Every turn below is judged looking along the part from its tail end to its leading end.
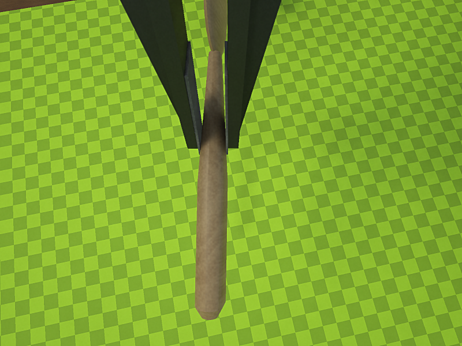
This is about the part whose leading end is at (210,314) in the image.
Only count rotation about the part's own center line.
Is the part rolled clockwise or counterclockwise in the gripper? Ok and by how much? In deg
clockwise, 12.3°
